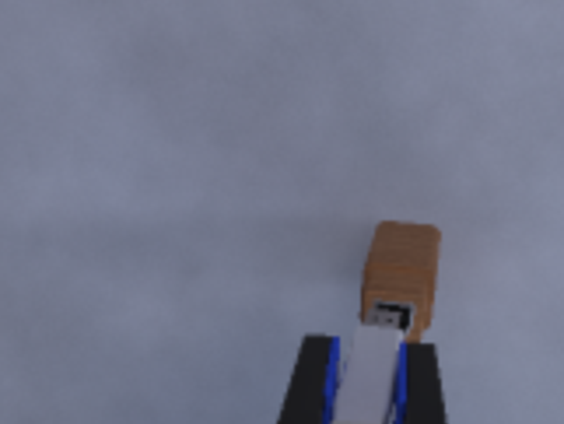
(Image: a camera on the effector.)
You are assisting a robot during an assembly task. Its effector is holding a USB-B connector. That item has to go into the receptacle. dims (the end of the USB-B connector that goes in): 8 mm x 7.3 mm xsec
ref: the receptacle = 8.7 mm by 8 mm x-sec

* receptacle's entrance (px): (392, 319)
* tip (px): (383, 323)
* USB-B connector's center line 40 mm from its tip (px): (363, 408)
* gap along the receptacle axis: 2 mm
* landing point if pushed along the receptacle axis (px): (384, 319)
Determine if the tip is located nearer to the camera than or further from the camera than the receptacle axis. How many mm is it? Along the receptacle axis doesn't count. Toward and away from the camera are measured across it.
further, 1 mm
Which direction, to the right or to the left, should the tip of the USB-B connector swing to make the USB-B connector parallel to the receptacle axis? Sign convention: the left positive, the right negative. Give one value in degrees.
0
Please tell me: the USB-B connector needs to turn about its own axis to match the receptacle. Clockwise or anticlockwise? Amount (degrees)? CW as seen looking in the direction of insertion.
Can't tell exactly from this view: somewhere between 15° clockwise and 14° anticlockwise. I'd look again from closer, or from another side.
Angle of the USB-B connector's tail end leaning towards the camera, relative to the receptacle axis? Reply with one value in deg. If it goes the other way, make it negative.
-1
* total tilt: 1°
